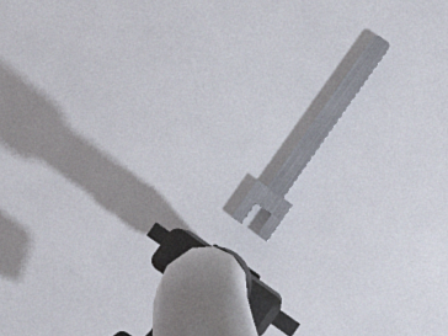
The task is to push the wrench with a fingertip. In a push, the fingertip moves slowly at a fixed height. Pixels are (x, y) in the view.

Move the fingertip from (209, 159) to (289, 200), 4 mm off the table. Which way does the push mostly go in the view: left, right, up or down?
right

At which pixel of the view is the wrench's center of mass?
(310, 143)

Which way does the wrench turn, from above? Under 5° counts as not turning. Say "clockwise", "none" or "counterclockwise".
counterclockwise
